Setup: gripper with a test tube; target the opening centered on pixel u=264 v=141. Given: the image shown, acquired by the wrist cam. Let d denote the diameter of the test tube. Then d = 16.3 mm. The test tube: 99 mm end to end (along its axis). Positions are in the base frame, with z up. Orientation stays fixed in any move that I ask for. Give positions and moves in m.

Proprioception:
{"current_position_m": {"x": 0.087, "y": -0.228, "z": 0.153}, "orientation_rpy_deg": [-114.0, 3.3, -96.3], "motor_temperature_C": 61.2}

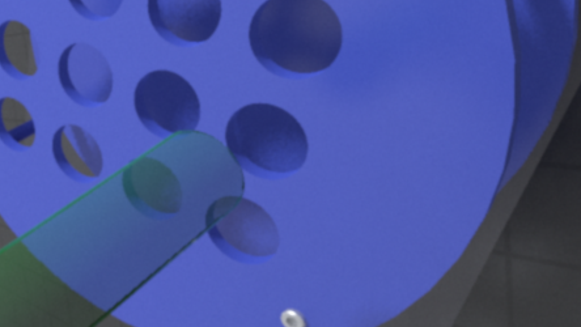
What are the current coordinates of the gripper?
{"x": 0.087, "y": -0.228, "z": 0.153}
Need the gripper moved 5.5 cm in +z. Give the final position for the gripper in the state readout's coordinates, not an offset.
{"x": 0.087, "y": -0.228, "z": 0.208}
